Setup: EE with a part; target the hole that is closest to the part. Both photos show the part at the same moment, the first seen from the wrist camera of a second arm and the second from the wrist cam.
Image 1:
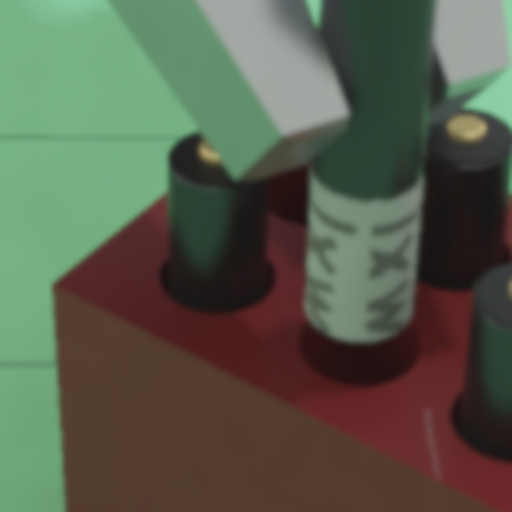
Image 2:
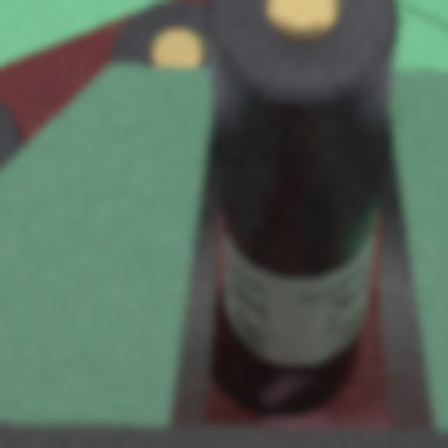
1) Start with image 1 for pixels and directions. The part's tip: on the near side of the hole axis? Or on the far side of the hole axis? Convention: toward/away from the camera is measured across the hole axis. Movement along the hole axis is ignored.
Near side
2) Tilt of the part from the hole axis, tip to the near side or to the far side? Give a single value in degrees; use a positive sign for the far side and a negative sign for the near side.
0
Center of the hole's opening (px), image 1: [359, 344]
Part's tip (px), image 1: [358, 309]
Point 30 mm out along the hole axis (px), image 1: [374, 104]
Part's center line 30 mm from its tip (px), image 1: [374, 59]
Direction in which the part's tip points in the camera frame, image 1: [0.01, 0.77, 0.64]
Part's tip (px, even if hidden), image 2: [296, 296]
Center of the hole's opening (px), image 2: [280, 338]
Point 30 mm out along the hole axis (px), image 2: [280, 184]
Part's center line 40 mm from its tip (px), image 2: [301, 47]
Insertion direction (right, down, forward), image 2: [0.00, 0.58, 0.81]
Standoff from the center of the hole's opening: 0.6 cm
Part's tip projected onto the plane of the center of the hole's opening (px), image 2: [295, 324]
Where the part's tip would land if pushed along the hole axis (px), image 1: [355, 355]
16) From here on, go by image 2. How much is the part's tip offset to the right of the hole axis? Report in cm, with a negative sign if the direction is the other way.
0.1
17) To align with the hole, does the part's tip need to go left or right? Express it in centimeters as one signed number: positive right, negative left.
-0.1
